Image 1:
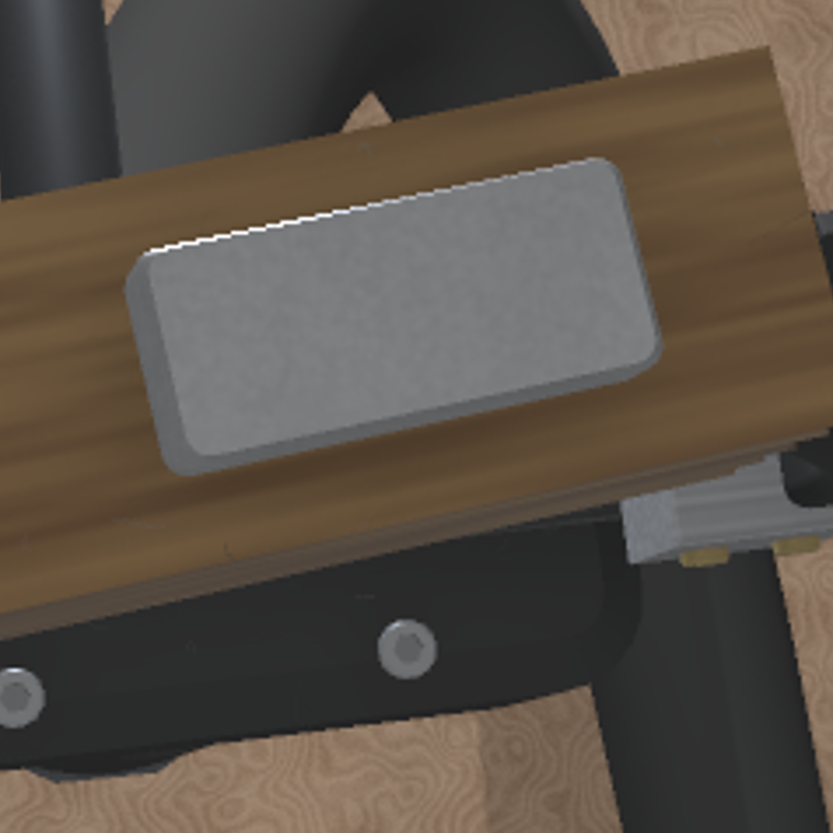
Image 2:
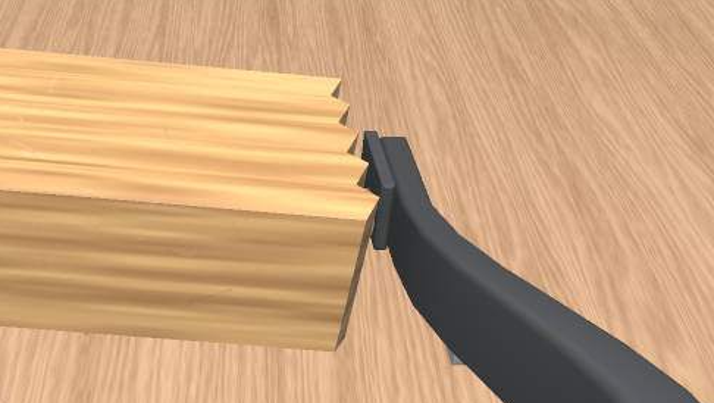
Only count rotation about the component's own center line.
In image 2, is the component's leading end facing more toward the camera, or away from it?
away

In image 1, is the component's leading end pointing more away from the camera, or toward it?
toward

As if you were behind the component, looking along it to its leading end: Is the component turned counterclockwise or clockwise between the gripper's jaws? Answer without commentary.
clockwise
